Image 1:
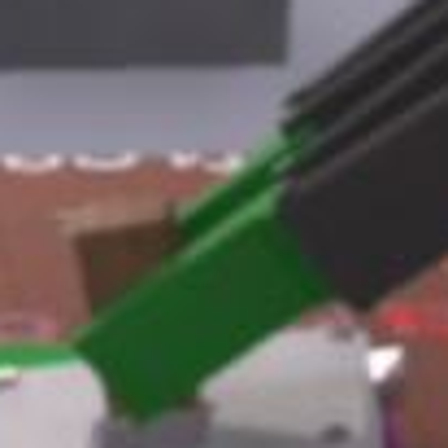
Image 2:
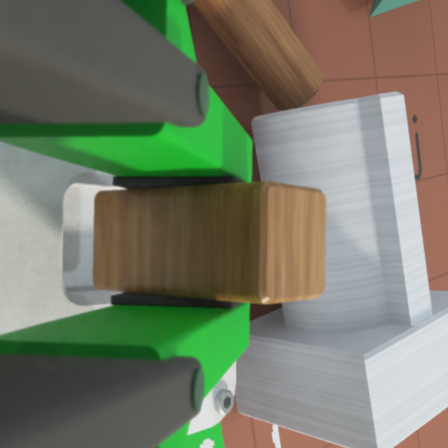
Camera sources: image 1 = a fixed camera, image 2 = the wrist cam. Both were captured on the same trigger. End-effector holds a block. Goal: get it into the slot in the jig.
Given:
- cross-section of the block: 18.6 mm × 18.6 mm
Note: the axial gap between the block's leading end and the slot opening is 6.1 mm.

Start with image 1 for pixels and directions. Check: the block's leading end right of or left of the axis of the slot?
right
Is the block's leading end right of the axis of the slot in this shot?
yes
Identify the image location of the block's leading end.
[156, 399]
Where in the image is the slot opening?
[153, 429]
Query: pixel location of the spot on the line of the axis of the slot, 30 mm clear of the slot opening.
[127, 288]
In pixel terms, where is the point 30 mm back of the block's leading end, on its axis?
[130, 257]
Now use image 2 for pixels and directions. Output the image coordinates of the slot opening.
[114, 239]
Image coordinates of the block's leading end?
[128, 240]
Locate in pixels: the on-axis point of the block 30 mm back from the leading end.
[251, 242]
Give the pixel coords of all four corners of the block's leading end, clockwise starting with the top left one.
[94, 194], [160, 200], [159, 282], [93, 286]
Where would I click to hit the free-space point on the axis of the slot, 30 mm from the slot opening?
[229, 241]
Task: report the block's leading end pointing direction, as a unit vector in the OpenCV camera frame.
[-0.81, -0.01, 0.58]
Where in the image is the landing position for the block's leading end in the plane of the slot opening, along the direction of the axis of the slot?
[107, 240]
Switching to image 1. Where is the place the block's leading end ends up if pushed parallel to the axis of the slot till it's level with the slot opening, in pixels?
[161, 428]
